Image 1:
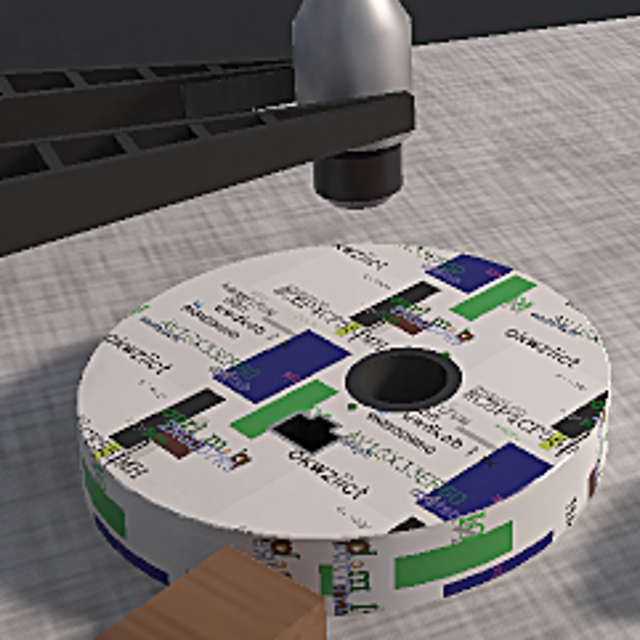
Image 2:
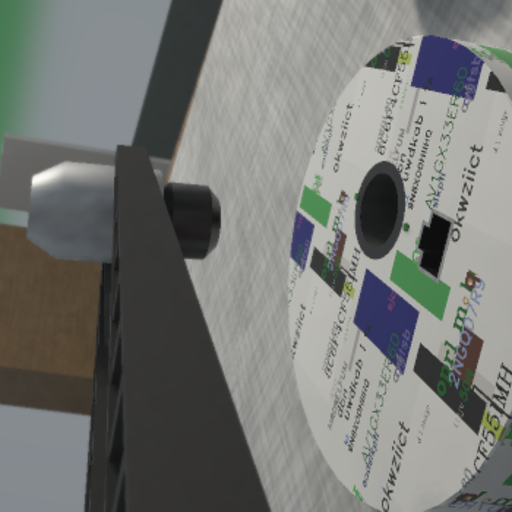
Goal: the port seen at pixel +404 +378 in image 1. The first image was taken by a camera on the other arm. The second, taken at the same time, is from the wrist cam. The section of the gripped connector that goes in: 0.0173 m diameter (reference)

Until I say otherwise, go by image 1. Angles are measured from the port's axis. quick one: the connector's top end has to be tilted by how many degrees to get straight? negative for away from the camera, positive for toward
+4°
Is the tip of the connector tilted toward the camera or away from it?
toward
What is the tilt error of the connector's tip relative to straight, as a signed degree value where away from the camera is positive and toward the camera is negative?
-4°
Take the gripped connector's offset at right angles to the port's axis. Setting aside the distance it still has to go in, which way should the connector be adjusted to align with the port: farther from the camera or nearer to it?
Nearer
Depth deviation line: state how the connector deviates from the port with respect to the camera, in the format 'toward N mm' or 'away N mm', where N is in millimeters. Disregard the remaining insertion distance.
away 4 mm
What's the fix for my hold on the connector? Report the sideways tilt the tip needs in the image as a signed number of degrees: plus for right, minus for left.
-2°
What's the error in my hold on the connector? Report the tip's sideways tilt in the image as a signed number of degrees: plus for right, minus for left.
2°
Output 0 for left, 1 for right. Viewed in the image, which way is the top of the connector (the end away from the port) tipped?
0
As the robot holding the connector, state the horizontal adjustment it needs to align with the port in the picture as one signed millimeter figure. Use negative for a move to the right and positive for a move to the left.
-9 mm
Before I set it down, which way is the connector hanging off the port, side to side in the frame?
Left
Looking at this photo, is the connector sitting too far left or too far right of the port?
It's sitting too far left.
